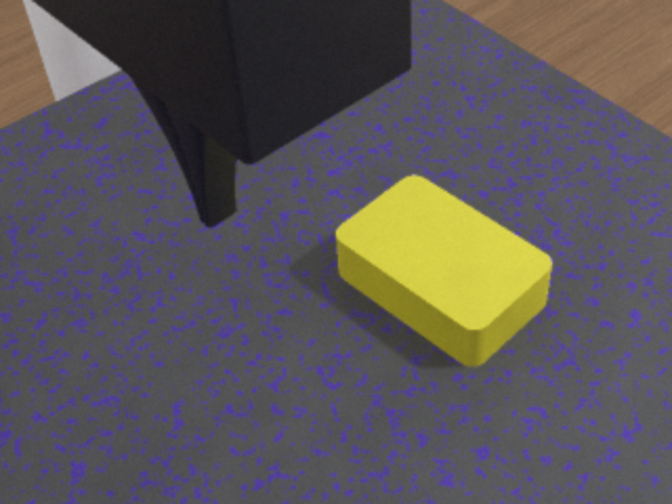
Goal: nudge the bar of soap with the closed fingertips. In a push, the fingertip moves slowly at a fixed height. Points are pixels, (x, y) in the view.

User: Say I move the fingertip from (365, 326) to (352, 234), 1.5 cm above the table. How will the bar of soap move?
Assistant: It slides, and turns clockwise by about 20° (seen from above).
